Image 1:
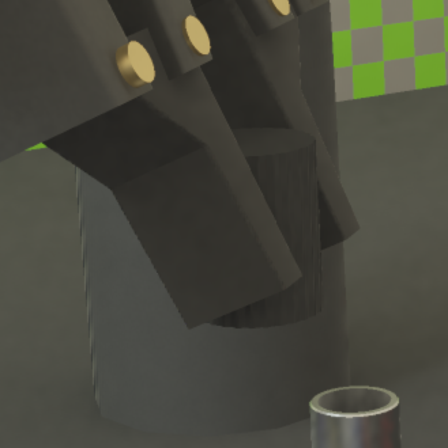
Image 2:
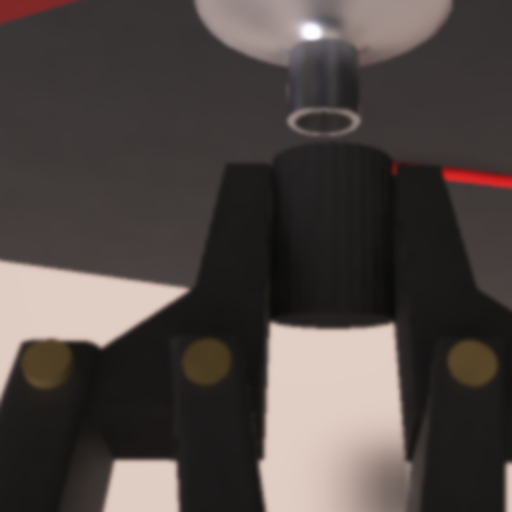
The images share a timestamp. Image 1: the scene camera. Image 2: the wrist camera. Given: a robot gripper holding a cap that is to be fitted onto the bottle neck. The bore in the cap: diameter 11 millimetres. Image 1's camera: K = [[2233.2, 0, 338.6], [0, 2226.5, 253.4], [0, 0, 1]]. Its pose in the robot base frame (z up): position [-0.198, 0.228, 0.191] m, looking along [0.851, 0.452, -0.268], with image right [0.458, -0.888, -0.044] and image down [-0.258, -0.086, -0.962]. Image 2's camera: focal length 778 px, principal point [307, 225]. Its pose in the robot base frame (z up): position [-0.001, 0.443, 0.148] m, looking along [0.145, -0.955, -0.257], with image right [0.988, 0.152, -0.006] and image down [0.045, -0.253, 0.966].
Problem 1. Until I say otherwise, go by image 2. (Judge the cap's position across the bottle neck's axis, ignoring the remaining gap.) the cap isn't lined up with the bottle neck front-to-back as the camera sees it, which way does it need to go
back, away from the camera

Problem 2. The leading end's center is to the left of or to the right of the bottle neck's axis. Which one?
right

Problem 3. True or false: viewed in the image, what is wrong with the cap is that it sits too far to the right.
True

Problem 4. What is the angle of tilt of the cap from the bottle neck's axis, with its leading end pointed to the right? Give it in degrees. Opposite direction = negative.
0.0

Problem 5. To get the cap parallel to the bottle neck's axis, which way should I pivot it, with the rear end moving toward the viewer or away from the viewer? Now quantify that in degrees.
0.0°

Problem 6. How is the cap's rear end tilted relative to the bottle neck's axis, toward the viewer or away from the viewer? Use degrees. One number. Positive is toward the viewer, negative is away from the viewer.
0.0

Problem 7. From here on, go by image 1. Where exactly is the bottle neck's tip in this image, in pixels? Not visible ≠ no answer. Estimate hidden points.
[354, 400]

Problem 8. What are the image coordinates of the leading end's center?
[258, 308]

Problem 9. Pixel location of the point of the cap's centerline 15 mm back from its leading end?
[251, 183]

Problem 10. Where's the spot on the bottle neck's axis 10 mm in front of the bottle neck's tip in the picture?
[350, 317]

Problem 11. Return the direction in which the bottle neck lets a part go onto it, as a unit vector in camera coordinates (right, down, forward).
[0.04, 0.96, 0.27]

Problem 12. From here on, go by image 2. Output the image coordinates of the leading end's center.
[332, 163]

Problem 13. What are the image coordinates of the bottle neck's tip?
[323, 122]

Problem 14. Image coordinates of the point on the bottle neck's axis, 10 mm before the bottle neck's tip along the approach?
[323, 189]

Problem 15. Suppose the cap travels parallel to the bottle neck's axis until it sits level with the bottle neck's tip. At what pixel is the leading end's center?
[332, 88]

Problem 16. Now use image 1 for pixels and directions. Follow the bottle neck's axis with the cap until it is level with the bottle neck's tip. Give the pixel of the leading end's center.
[263, 391]
